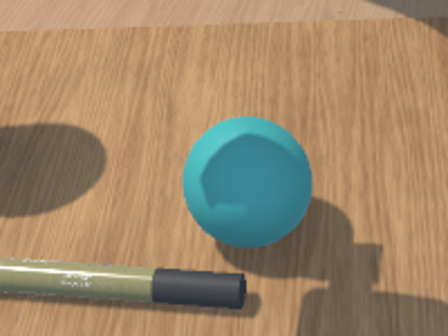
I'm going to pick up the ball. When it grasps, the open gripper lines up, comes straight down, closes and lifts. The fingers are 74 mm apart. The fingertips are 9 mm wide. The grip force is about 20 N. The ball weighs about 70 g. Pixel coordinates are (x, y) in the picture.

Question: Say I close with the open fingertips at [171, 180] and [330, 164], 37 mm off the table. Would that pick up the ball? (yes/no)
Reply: yes
